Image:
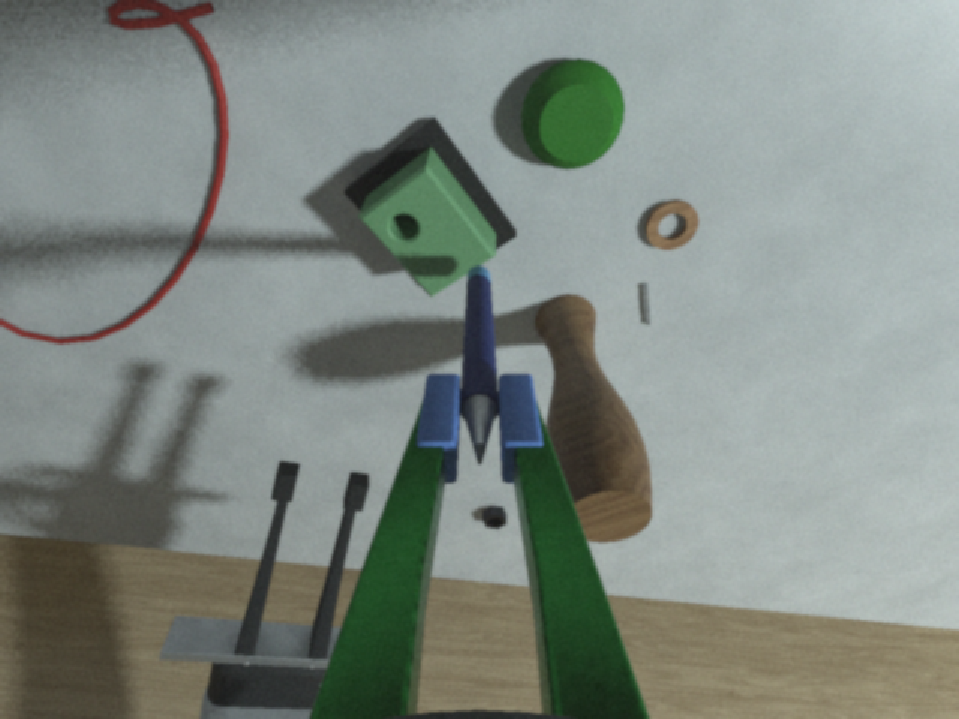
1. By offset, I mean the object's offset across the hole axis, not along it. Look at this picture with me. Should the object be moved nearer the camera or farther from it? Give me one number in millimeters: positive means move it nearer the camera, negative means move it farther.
+12.2 mm
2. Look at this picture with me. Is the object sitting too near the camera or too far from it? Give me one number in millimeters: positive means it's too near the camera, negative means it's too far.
-12.2 mm
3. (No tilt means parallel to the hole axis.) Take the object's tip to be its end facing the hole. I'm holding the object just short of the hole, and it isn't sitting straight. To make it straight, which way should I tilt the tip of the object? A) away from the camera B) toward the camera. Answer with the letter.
B
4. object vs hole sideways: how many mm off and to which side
40.0 mm, right
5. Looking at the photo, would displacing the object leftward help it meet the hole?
Yes
